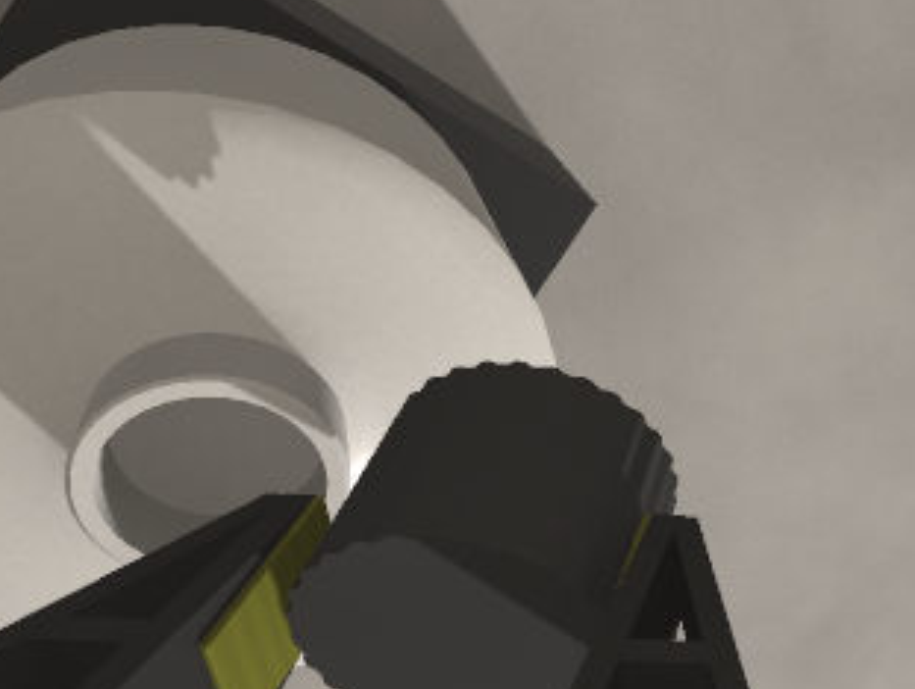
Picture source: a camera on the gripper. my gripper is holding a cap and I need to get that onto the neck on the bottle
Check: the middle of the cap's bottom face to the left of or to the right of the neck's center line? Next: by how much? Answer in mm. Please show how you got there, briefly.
Leading end at [539, 469], neck at [215, 485]
Gap along the axis ≈ 9.1 mm
Pushed straight on, it lands at [525, 434]
Its miss has a component of 314.0 px to the right
Scale that way ≈ 11.87 px/mm
Offset = 314.0 / 11.87 = 26.5 mm
Answer: right, 26.5 mm
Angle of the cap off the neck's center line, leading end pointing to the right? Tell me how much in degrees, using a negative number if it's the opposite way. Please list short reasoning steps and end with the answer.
Leading end at [539, 469]
20 mm back along its center line: [472, 623]
If it were straight, that would be at [576, 563]
The difference has a component of 105.5 px to the left
At about 13.08 px/mm, that's 105.5 / 13.08 = 8.1 mm
Its back end leans asin(8.1 / 20) = 24° that way, so its leading end points to the right
Answer: 24
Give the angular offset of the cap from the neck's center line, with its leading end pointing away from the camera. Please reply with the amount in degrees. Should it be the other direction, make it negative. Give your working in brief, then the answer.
Leading end at [539, 469]
20 mm back along its center line: [472, 623]
If it were straight, that would be at [576, 563]
The difference has a component of 58.8 px further from the camera
At about 10.27 px/mm, that's 58.8 / 10.27 = 5.7 mm
Its back end leans asin(5.7 / 20) = 17° that way, so its leading end points nearer to the camera
Answer: -17
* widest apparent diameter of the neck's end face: 276 px
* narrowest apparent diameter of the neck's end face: 201 px
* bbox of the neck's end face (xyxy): [69, 382, 345, 583]
